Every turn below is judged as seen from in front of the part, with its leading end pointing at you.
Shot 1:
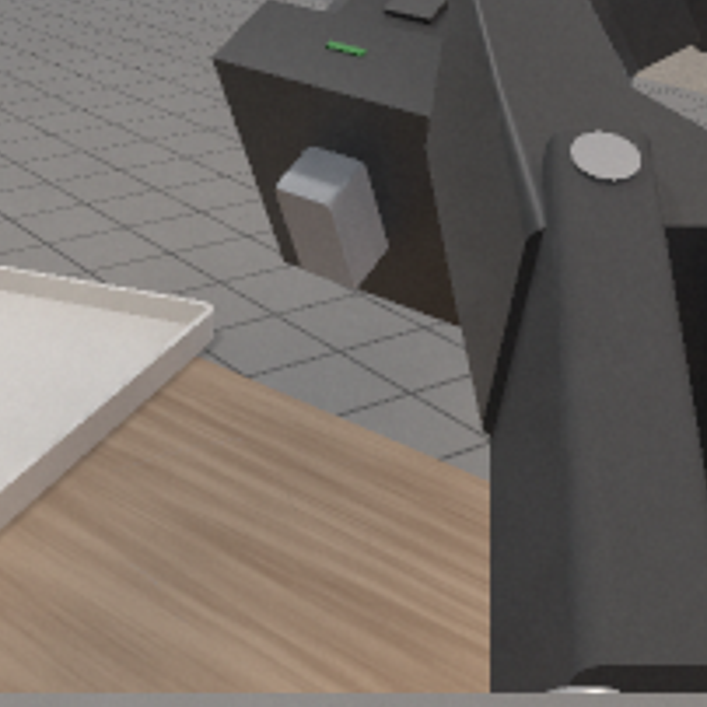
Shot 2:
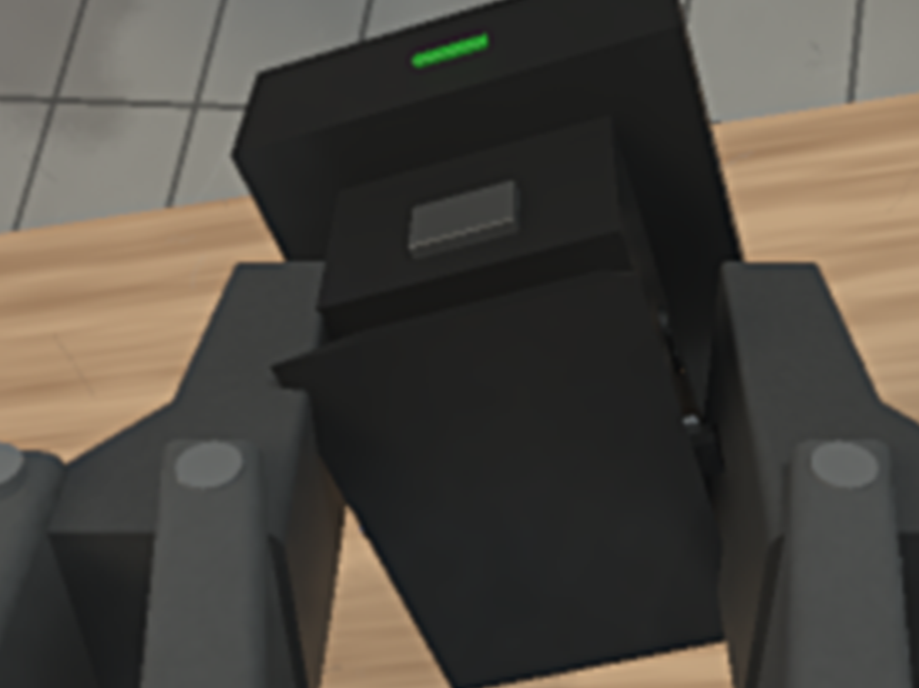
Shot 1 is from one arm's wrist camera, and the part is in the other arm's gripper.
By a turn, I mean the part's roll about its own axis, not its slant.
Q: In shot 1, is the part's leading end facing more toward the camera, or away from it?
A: toward

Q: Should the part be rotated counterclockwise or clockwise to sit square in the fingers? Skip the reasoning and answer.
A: counterclockwise
